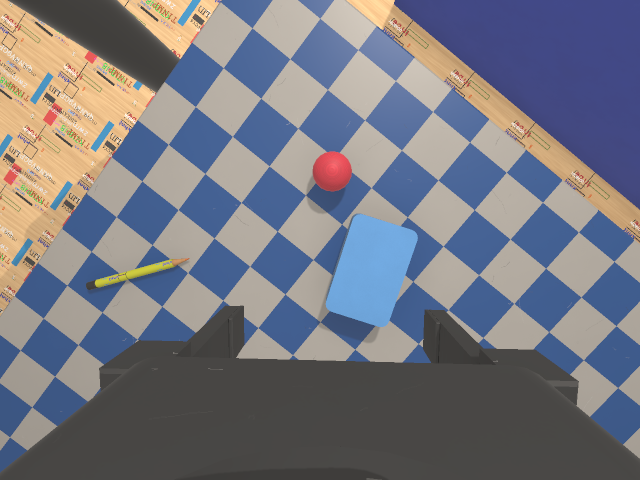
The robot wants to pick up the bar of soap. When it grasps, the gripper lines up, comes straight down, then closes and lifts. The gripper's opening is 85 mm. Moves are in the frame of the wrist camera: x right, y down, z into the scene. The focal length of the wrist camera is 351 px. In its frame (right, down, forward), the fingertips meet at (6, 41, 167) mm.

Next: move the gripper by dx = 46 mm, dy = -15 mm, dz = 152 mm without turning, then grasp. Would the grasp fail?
No

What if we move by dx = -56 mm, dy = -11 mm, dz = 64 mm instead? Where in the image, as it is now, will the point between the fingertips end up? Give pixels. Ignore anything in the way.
(244, 285)

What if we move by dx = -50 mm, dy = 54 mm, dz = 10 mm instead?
(232, 428)

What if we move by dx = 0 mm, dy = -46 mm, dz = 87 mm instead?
(328, 233)

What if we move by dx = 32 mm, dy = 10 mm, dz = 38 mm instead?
(385, 327)
